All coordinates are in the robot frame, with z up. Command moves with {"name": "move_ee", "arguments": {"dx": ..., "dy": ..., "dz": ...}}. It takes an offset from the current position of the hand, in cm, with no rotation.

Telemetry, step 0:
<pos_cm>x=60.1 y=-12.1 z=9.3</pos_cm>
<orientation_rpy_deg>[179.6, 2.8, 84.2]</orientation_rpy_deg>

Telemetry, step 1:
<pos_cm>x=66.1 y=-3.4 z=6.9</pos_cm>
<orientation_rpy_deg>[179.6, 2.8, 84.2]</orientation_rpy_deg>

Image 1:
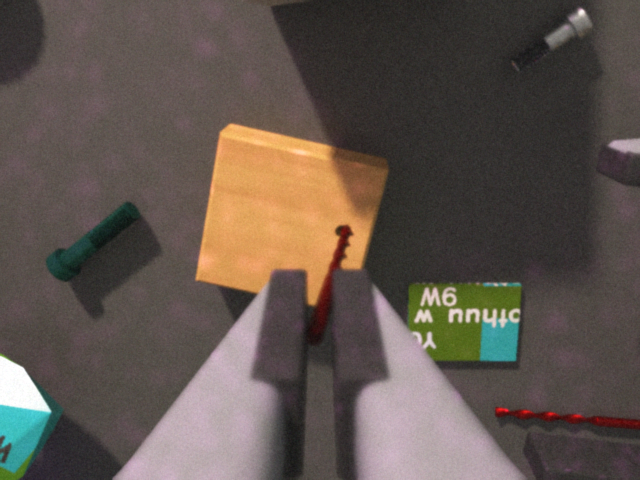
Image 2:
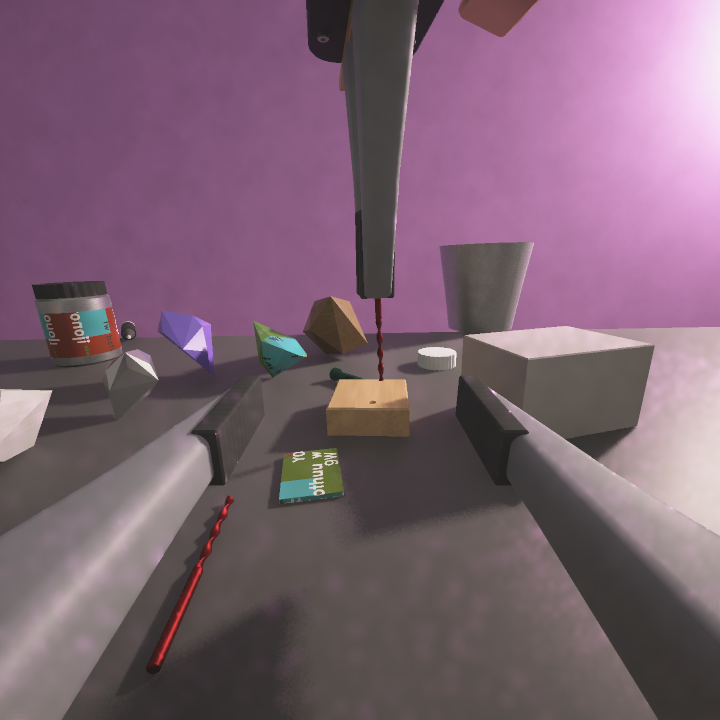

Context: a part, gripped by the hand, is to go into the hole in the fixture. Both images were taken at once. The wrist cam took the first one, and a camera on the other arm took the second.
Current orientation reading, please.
[179.6, 2.8, 84.2]

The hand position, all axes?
x=66.1 y=-3.4 z=6.9

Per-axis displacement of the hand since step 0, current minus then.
x=6.0 y=8.7 z=-2.4
